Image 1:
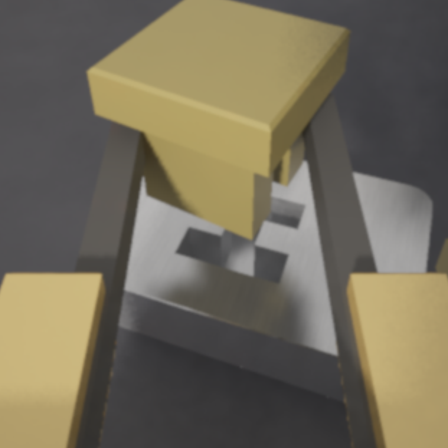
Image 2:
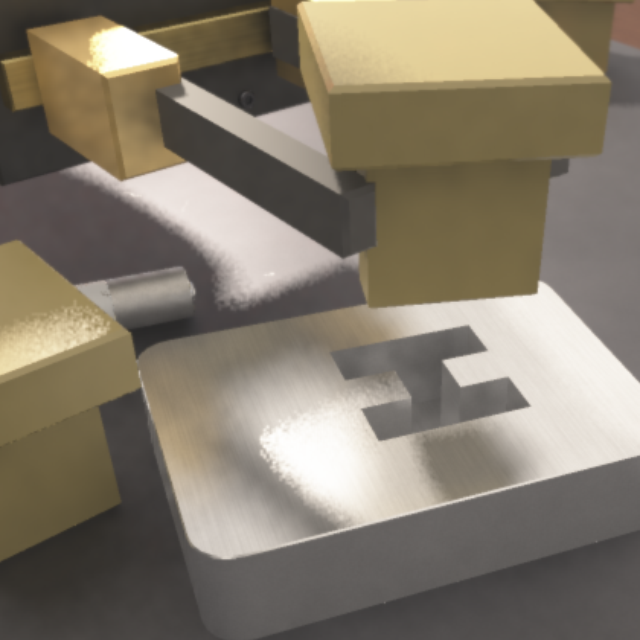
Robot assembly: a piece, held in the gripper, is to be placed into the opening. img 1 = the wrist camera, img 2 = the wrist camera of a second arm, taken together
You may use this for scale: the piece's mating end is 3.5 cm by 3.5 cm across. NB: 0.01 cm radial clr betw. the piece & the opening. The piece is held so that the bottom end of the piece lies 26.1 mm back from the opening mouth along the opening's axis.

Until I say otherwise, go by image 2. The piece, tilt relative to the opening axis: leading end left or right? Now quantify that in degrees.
1° left

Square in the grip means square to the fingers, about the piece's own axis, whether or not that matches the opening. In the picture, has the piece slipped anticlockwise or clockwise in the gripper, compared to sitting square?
clockwise

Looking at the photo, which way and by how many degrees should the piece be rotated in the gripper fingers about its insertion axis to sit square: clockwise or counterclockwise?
counterclockwise, 29°

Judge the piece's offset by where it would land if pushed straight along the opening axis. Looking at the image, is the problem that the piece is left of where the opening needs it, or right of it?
It's right of it.

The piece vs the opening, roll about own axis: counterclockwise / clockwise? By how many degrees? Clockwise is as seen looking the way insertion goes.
10° clockwise

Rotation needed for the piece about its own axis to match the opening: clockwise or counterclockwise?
counterclockwise

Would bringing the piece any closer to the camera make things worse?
No

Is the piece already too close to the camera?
No

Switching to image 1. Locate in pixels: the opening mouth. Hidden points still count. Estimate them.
[243, 228]

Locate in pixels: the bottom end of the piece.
[226, 181]

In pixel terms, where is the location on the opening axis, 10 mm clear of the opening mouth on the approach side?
[243, 207]

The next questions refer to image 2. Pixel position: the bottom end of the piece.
[436, 261]

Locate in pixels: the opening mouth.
[427, 378]

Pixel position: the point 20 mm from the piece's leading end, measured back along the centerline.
[439, 174]

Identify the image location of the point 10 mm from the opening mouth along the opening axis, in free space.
[427, 341]

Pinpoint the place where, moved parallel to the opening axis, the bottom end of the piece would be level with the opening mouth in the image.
[434, 362]

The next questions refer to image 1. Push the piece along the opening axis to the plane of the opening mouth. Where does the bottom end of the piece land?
[226, 237]
